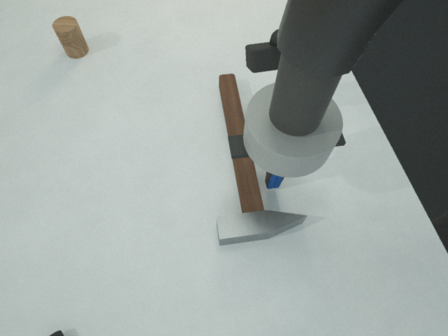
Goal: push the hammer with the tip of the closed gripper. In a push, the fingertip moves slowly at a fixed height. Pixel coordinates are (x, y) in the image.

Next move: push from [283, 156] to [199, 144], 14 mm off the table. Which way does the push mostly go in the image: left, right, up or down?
left

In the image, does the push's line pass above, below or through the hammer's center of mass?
Above it

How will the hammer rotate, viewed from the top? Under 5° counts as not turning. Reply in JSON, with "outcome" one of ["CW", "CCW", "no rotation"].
{"outcome": "CCW"}
